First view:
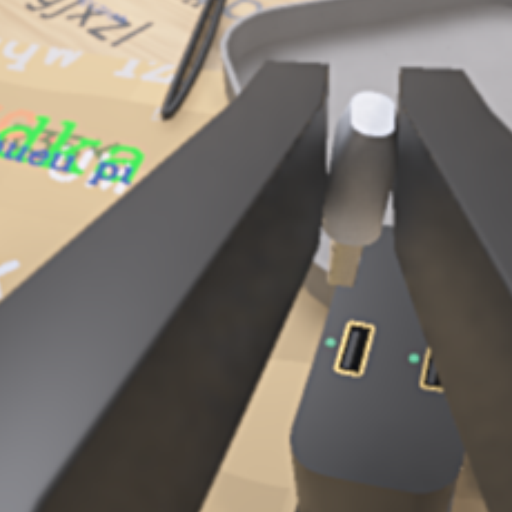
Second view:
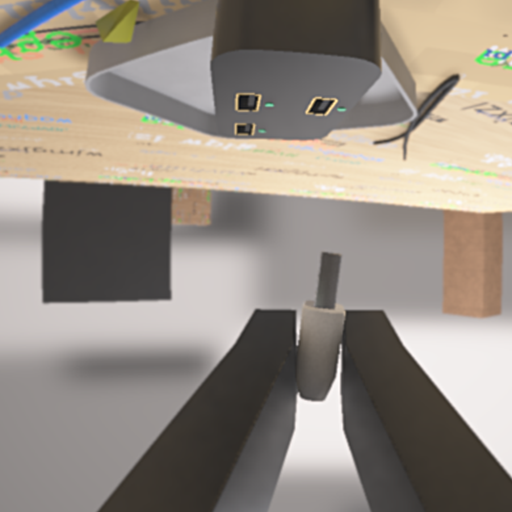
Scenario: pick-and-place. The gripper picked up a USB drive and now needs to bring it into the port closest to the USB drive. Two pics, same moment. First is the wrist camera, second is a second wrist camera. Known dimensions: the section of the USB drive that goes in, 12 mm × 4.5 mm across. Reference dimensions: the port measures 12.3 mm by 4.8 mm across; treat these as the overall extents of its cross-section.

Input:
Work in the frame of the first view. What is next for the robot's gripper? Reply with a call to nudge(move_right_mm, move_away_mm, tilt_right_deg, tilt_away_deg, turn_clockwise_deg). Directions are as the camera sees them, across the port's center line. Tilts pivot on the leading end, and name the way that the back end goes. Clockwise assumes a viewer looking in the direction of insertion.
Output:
nudge(2.8, 4.2, -7, 0, 11)
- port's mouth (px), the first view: (354, 348)
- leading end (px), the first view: (341, 259)
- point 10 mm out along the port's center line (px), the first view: (355, 322)
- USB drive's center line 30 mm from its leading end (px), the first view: (369, 131)
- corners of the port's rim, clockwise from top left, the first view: (350, 323), (372, 327), (359, 374), (336, 369)
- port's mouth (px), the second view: (320, 106)
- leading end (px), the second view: (331, 252)
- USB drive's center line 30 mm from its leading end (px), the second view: (314, 380)
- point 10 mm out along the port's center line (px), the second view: (320, 146)
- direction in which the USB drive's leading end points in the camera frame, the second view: [0.13, -0.99, 0.03]
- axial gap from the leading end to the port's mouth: 35 mm
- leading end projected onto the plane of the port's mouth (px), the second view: (332, 101)
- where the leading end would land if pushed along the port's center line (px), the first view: (341, 364)
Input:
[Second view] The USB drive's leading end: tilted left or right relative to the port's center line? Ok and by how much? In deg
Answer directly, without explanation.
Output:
right, 7°
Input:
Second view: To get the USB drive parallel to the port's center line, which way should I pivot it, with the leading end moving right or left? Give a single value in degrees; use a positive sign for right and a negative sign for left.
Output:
-7
